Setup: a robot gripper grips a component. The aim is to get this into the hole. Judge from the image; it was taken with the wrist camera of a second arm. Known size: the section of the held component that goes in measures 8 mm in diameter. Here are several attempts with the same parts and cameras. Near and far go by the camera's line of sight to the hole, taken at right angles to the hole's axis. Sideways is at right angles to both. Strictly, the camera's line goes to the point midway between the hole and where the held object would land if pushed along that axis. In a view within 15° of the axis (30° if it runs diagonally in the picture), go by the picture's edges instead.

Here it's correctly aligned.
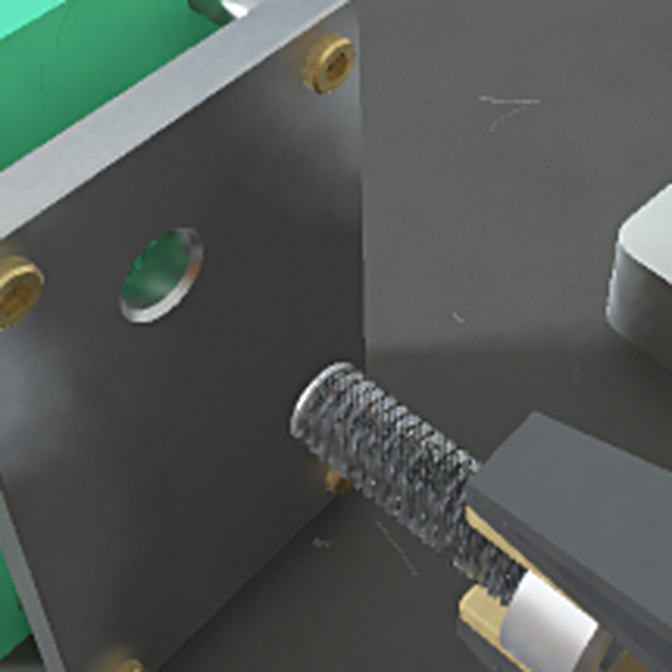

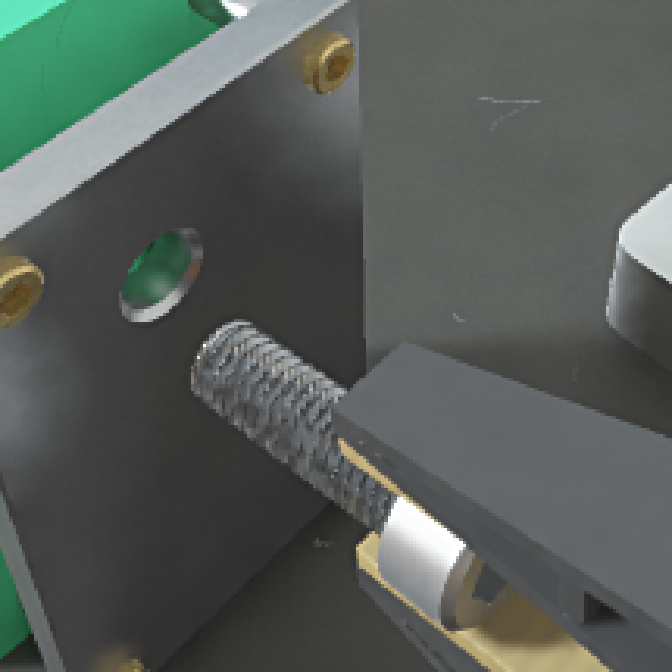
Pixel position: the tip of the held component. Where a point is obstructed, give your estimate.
(223, 358)

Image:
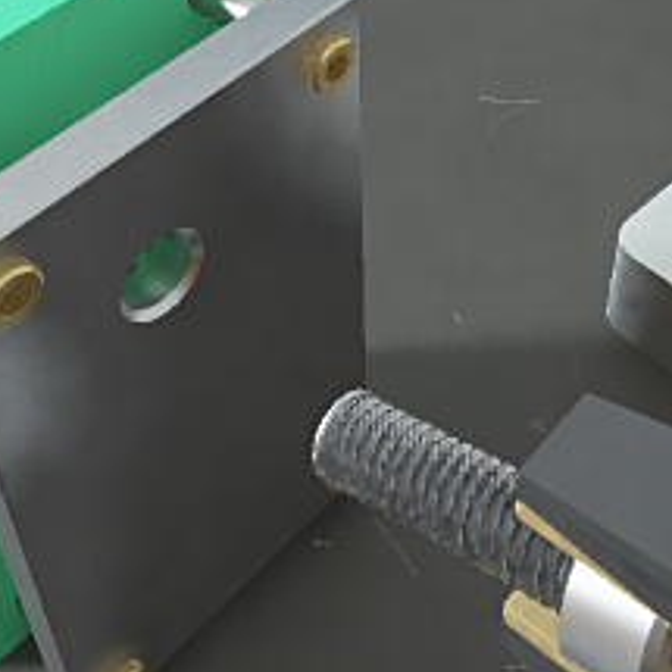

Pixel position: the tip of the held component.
(342, 433)

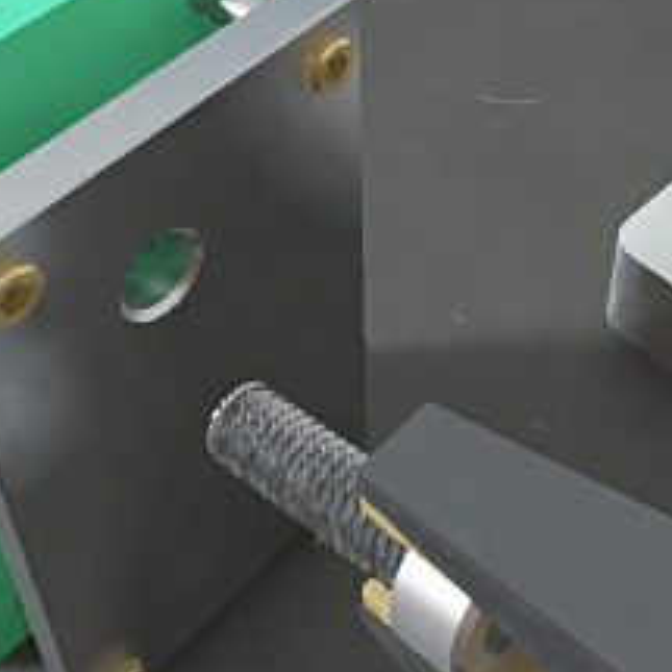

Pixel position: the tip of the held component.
(238, 419)
